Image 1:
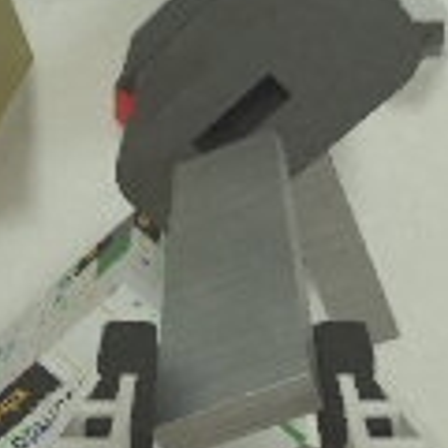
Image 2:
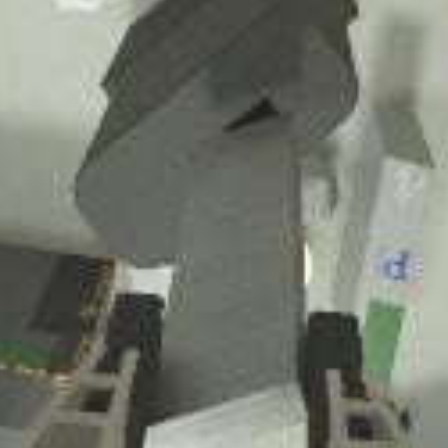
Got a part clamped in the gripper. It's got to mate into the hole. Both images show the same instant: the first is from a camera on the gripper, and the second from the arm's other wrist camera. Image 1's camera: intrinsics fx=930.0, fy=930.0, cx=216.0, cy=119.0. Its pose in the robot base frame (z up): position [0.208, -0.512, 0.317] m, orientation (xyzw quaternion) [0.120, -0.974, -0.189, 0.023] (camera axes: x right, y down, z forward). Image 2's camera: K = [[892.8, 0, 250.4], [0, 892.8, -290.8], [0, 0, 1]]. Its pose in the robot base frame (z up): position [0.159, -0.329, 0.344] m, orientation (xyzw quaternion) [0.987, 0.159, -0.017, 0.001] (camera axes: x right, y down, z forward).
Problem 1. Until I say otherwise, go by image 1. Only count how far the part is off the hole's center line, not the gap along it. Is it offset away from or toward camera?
Away

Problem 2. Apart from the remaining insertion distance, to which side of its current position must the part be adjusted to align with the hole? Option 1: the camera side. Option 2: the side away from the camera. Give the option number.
1

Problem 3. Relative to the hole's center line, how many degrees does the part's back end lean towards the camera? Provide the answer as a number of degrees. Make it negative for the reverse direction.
0

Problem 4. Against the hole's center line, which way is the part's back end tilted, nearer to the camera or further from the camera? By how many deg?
0 deg

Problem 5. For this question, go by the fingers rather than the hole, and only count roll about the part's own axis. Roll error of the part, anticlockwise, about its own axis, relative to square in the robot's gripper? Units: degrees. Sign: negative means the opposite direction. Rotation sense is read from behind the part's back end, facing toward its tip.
24

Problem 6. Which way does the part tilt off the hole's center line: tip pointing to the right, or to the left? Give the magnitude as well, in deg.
0 deg

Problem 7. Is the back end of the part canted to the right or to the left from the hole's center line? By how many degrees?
0 deg

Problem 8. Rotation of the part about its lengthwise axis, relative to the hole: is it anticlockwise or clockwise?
clockwise
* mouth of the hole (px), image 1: [241, 119]
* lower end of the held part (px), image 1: [229, 157]
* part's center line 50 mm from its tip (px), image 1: [233, 276]
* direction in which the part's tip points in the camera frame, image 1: [0.00, -0.37, 0.93]
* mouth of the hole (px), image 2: [237, 139]
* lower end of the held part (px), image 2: [248, 138]
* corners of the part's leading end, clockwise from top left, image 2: [198, 141], [290, 110], [299, 135], [206, 166]
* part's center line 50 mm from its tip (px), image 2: [238, 265]
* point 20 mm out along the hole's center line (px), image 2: [233, 180]
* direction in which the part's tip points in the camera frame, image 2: [0.03, 0.00, 1.00]
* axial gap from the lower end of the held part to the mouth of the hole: 0.99 cm
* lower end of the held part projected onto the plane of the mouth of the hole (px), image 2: [249, 119]
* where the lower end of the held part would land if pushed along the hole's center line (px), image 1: [229, 140]

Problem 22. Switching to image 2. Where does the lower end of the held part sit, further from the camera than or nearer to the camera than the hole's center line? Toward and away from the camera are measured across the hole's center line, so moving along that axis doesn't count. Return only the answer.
nearer

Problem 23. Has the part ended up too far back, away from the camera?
No
